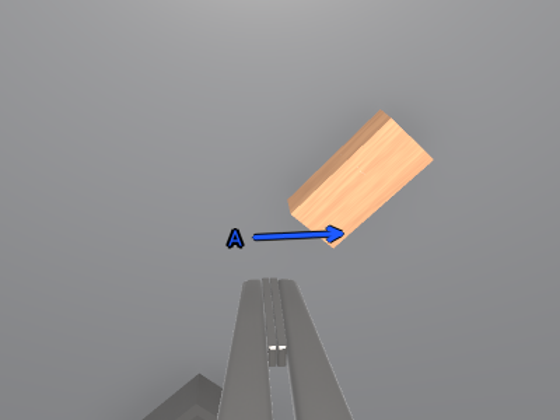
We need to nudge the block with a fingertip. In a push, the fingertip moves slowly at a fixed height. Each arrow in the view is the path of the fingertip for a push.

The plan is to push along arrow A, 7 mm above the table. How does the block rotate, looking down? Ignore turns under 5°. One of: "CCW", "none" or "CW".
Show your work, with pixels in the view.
The push goes from (255, 237) to (340, 233).
In the view, it goes mostly right.
The center of mass is at (356, 180).
The push's line passes below the center of mass.
Pushing right, below the center of mass, turns it counterclockwise.
Answer: CCW
